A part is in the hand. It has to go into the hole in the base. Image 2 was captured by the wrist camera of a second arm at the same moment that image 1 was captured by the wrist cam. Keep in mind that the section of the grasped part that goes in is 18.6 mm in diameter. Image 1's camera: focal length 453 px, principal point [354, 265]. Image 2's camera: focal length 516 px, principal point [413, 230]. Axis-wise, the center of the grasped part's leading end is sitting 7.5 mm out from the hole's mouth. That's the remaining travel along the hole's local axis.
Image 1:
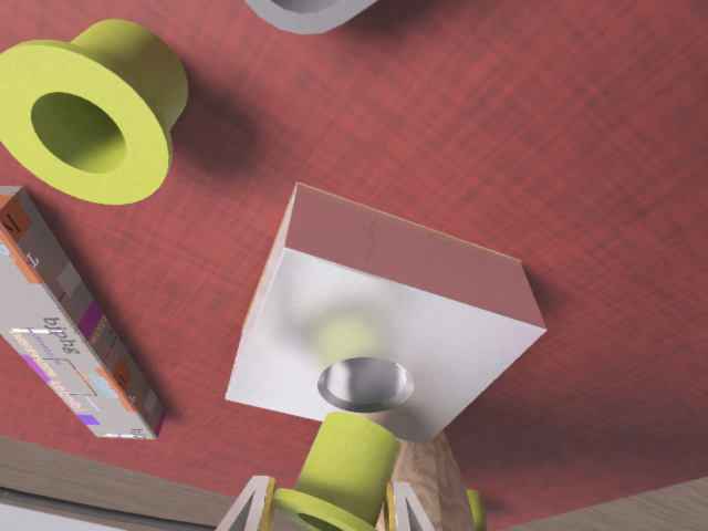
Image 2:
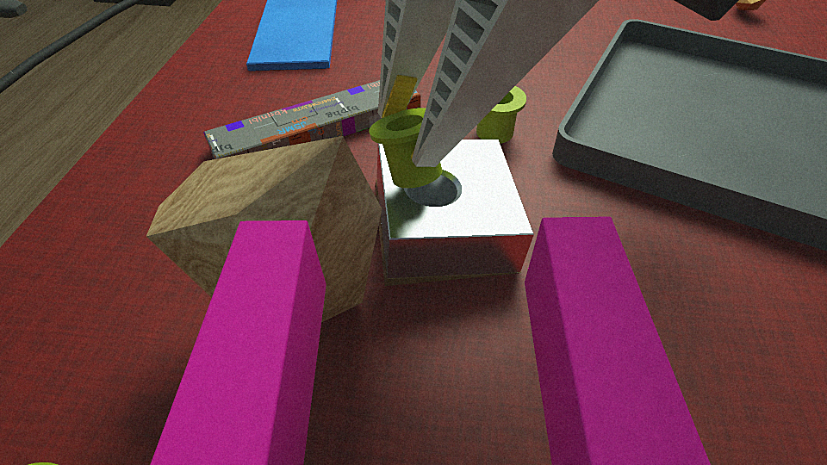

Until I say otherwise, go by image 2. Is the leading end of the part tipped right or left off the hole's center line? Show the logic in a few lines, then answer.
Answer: Leading end at [417, 175]
20 mm back along its center line: [404, 124]
If it were straight, that would be at [422, 129]
The difference has a component of 18.3 px left
At about 2.94 px/mm, that's 18.3 / 2.94 = 6.2 mm
Its tail end leans asin(6.2 / 20) = 18° that way, so its leading end points right
So: right

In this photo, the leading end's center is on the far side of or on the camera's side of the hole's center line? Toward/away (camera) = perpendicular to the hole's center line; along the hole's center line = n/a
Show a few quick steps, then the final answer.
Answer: Image 2: leading end at [417, 175], hole at [432, 186]
Image 1: leading end at [362, 433], hole at [365, 387]
Let g be the gap along the axis, d the offset away from image 2's camera, and s the offset to the right in image 2
s ≈ -6.2 mm
In image 2 it looks 3.3 mm out along the axis: 0.75 g + 0.66 d + 0.01 s = 3.3
In image 1 it looks 10.2 mm out along the axis: 0.83 g - 0.32 d - 0.46 s = 10.2
Solving: g = 7.5 mm, d = -3.5 mm
So: camera's side

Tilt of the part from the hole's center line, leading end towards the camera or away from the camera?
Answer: towards
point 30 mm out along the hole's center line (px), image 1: [365, 528]
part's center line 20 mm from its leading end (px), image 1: [327, 524]
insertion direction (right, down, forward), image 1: [0.02, -0.66, 0.75]
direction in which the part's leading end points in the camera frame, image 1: [0.36, -0.71, 0.60]
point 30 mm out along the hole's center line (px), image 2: [441, 120]
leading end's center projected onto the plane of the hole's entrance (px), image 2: [415, 190]
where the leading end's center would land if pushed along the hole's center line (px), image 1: [362, 404]
